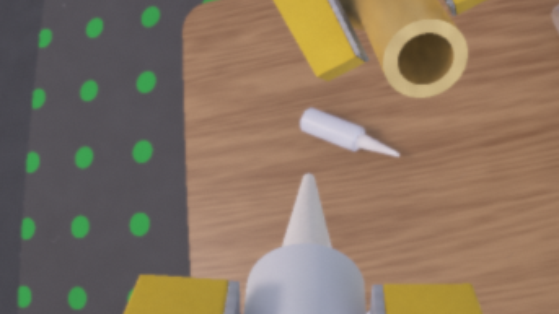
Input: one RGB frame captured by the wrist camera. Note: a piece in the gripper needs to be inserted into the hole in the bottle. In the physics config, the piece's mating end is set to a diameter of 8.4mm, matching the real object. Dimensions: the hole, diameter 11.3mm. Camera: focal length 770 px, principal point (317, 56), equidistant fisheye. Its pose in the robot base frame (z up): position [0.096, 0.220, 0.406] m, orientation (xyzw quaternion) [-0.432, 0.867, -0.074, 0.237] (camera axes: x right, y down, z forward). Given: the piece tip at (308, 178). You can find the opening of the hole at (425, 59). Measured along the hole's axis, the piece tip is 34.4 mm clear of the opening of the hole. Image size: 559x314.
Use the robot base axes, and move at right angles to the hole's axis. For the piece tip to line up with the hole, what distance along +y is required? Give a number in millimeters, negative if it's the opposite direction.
-22.1

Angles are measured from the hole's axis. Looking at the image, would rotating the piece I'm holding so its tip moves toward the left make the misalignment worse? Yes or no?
No

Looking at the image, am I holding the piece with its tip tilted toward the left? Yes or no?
No

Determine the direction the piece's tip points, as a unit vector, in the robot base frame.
[0.71, -0.17, -0.68]

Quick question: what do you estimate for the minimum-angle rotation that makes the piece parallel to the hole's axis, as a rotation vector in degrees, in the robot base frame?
[1, -8, 3]

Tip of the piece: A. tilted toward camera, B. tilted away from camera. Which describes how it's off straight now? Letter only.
B

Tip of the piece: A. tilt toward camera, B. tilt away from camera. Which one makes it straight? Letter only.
A
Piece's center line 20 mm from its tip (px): (306, 259)
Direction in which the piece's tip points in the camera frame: [0.00, -0.38, 0.92]
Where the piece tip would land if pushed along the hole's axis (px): (287, 72)
